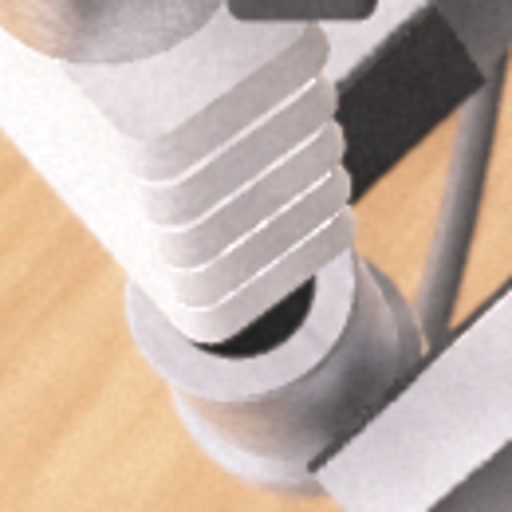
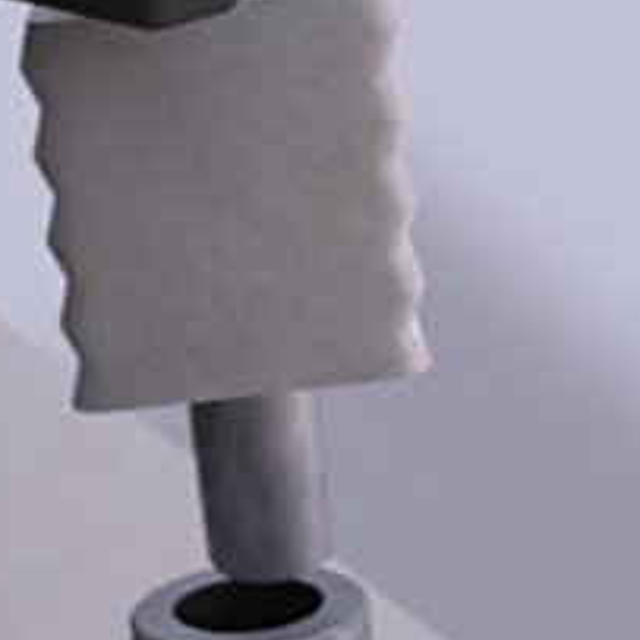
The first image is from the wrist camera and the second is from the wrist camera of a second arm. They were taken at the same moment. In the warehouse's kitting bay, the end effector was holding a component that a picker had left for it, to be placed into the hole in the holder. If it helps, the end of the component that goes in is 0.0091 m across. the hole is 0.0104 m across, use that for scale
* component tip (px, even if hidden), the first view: [202, 260]
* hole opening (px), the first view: [241, 287]
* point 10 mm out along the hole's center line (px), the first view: [205, 237]
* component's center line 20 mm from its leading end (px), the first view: [160, 127]
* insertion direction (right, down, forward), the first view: [0.06, 0.24, 0.97]
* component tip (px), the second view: [271, 552]
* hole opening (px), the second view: [248, 603]
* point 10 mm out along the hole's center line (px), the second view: [235, 469]
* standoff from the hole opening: 0.33 cm
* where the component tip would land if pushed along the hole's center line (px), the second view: [275, 596]
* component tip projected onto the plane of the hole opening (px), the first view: [214, 276]
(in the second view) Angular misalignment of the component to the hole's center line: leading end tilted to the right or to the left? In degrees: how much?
right, 2 degrees
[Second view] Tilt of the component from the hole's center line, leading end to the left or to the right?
right
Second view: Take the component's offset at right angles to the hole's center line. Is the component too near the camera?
No
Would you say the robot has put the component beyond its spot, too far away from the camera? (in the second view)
Yes
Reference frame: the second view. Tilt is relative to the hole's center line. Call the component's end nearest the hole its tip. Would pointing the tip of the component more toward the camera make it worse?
No
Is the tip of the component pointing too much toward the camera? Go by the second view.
No
